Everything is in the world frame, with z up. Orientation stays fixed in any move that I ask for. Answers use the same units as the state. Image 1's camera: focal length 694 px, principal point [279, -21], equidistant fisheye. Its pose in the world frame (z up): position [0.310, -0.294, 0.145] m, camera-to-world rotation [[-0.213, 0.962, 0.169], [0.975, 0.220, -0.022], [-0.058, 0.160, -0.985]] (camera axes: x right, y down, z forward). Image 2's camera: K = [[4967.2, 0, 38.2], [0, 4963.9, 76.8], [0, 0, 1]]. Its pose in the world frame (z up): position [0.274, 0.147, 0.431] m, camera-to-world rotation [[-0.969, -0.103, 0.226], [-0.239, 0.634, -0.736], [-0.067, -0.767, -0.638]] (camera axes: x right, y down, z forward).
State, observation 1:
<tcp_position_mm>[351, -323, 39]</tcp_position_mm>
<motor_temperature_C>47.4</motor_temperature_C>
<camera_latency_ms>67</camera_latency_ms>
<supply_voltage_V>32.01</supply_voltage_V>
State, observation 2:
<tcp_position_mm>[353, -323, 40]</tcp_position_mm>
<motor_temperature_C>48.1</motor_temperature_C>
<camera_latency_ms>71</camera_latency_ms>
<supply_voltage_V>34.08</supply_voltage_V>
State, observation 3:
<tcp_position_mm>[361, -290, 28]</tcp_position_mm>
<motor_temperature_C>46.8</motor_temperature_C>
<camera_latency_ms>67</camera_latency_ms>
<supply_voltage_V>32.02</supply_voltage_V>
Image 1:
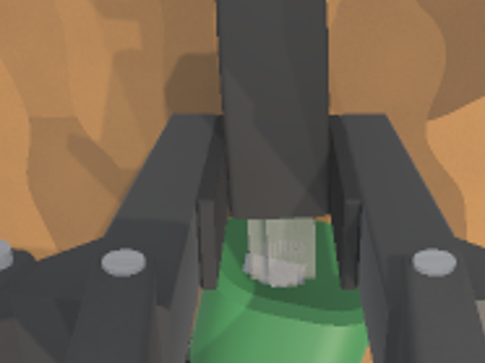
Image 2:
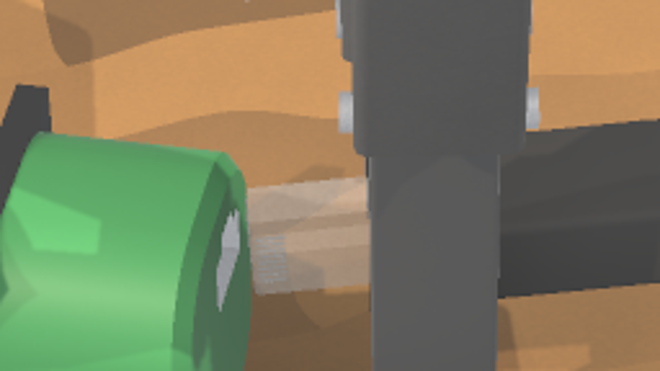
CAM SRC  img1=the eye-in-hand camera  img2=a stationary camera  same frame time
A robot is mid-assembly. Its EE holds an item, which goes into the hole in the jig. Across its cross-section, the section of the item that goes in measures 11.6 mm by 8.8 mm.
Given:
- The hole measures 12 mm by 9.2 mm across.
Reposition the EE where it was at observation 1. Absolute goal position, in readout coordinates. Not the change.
[351, -323, 39]
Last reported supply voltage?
32.02 V
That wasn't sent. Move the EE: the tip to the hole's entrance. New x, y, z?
[364, -291, 24]
